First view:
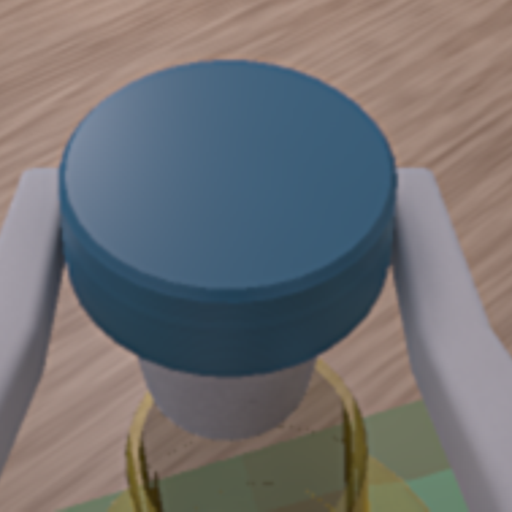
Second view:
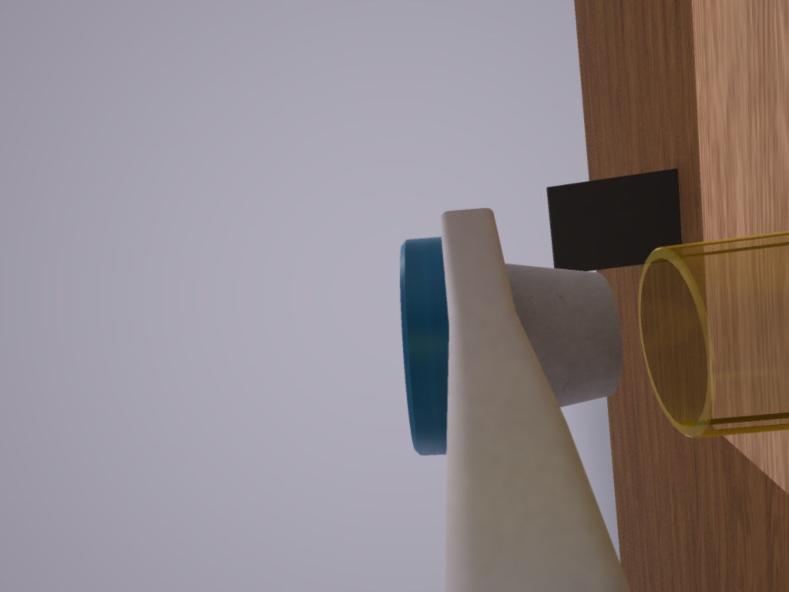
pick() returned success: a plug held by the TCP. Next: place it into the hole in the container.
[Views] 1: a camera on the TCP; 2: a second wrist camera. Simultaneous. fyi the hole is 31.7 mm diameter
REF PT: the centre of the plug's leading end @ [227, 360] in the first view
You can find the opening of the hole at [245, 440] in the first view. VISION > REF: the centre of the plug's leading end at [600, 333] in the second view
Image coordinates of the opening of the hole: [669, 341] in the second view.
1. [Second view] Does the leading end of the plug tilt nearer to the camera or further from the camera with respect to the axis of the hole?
Further

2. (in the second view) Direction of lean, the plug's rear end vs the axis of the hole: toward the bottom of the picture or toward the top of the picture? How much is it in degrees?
3° up

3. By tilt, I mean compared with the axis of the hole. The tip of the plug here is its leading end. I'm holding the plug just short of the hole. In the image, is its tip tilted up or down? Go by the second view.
Down

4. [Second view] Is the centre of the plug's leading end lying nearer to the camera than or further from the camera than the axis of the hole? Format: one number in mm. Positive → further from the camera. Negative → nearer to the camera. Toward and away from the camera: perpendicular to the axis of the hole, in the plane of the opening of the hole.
4
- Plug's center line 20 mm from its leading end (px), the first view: [228, 261]
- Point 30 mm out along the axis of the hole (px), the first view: [230, 295]
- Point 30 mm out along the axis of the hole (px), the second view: [508, 357]
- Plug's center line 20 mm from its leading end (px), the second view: [500, 340]
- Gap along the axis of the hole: 11 mm
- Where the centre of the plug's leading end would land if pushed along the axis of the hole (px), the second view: [658, 327]
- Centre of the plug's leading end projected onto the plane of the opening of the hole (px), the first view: [233, 409]

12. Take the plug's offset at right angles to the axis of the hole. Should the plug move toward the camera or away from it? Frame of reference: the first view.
toward

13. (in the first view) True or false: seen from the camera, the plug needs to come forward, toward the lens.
True
